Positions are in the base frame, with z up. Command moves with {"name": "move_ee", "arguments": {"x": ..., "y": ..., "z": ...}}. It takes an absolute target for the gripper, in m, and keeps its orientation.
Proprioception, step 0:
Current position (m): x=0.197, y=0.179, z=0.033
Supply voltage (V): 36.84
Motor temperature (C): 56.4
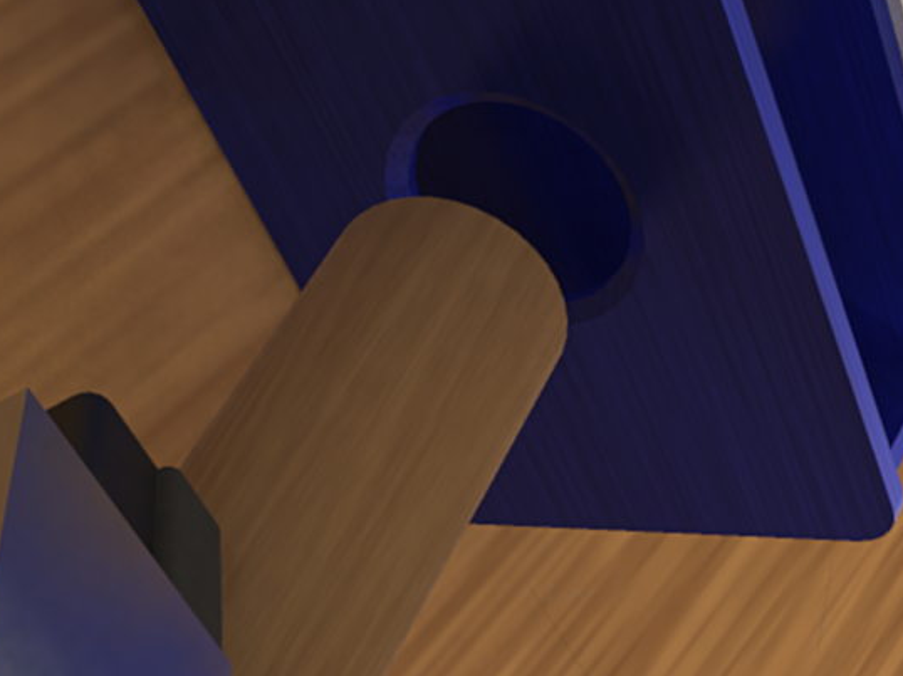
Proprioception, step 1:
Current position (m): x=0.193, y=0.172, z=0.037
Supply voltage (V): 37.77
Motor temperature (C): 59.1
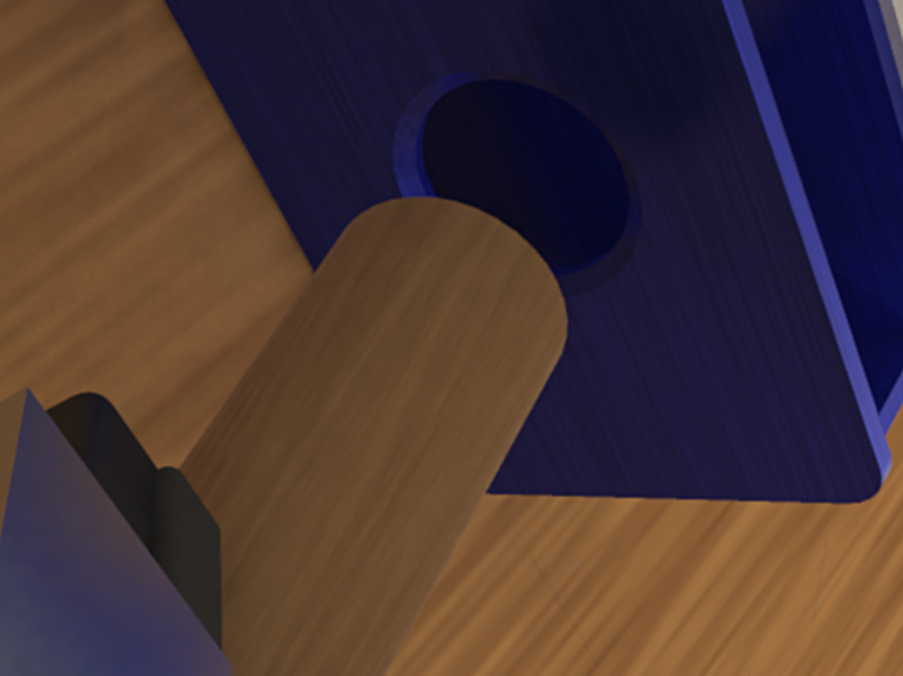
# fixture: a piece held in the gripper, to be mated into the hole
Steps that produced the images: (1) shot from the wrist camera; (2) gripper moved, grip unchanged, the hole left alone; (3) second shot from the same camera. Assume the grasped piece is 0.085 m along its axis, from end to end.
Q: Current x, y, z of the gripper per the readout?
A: x=0.193, y=0.172, z=0.037
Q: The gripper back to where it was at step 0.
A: {"name": "move_ee", "arguments": {"x": 0.197, "y": 0.179, "z": 0.033}}
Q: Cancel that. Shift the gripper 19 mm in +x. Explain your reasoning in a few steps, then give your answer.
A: Now at x=0.193, y=0.172, z=0.037
Move by x=0.019, y=0.000, z=0.000
x: 0.193 + 0.019 = 0.212
y: 0.172 + 0.000 = 0.172
z: 0.037 + 0.000 = 0.037
So: {"name": "move_ee", "arguments": {"x": 0.212, "y": 0.172, "z": 0.037}}
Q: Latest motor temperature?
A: 59.1 C
